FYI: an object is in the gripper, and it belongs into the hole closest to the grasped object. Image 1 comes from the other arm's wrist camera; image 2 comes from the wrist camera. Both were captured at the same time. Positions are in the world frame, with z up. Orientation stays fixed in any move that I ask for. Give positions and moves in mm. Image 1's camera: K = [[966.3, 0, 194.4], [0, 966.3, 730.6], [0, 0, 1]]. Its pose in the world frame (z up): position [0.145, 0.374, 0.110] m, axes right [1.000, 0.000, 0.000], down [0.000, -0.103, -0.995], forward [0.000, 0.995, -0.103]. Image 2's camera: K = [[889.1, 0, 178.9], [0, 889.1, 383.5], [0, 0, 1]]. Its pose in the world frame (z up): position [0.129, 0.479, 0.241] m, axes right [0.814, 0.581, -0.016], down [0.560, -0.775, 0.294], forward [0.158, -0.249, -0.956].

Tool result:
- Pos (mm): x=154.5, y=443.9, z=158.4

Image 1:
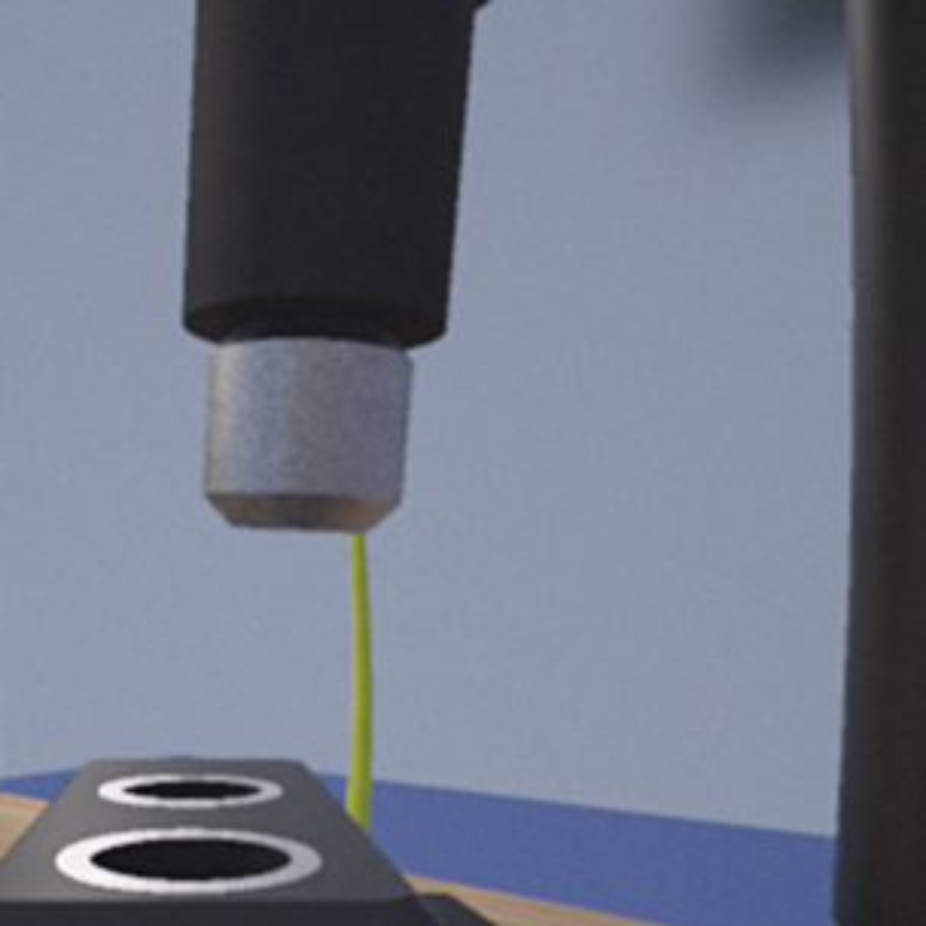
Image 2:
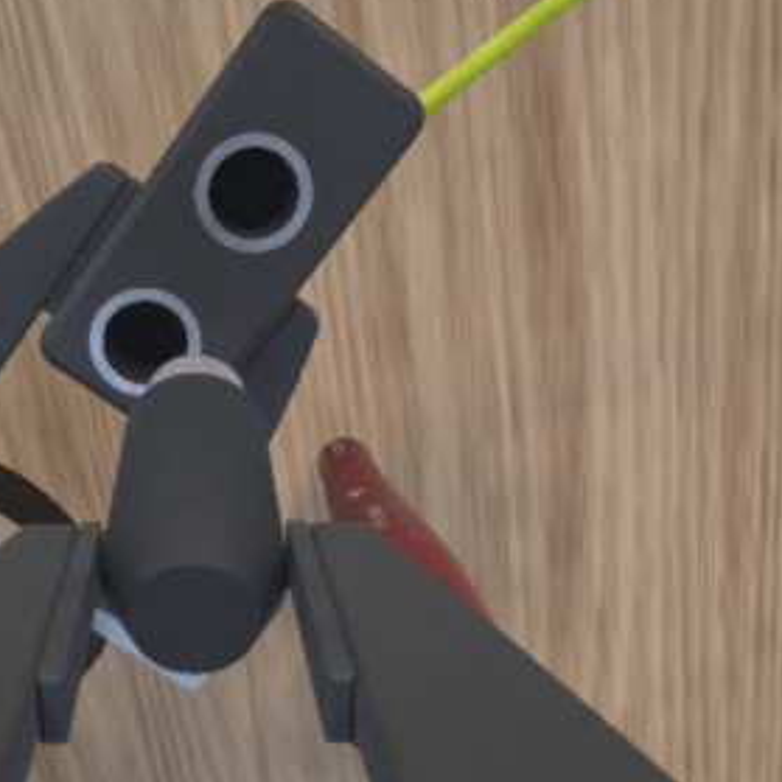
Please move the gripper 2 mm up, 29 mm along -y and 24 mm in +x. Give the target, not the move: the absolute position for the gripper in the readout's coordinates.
x=178.5, y=414.9, z=160.4
